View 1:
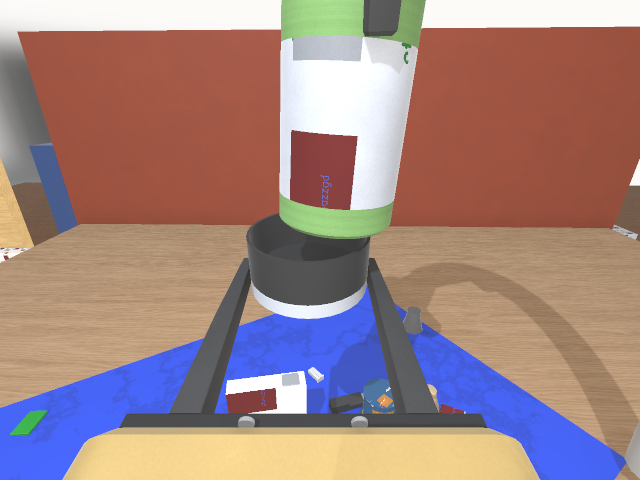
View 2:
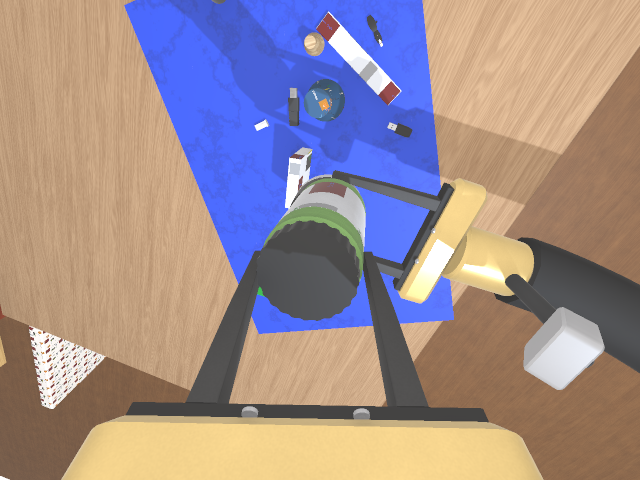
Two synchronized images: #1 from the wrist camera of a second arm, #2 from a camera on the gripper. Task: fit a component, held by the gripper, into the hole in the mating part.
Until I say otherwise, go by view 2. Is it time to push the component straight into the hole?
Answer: Not yet. Swing the component's rear end 2.6° to the right and 3.4° away from the viewer, pivoting on its leading end. Move the component 3 mm to the left and 13 mm away from the viewer. Then guide it straight in.

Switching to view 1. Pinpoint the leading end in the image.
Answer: x=334, y=218

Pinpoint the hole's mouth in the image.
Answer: x=308, y=231

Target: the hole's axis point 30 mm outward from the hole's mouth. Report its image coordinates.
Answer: x=308, y=176

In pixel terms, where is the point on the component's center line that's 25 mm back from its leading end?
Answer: x=338, y=170

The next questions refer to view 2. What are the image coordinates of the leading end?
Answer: x=330, y=212

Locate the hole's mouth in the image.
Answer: x=325, y=222

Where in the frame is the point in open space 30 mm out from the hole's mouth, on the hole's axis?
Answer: x=321, y=237

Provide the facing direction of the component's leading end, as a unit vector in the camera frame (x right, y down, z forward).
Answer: [0.16, -0.40, 0.90]

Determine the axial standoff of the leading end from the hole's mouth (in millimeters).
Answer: 8

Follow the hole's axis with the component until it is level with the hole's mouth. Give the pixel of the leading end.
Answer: x=331, y=208

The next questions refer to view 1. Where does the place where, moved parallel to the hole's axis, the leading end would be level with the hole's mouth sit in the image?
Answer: x=334, y=232

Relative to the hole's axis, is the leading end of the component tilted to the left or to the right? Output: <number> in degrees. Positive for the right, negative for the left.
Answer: -3.1
